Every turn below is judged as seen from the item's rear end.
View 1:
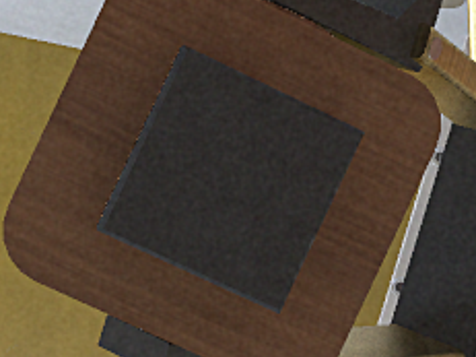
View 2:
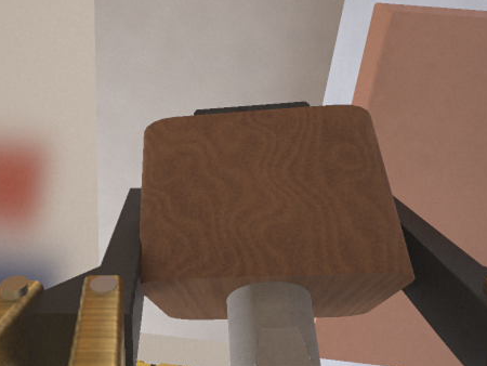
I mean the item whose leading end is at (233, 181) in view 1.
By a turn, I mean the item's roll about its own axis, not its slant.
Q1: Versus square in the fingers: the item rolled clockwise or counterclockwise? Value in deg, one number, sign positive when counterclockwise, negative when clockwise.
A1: 8
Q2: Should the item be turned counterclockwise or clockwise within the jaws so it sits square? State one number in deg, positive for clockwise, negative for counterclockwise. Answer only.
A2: 8
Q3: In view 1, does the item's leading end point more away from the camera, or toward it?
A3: toward
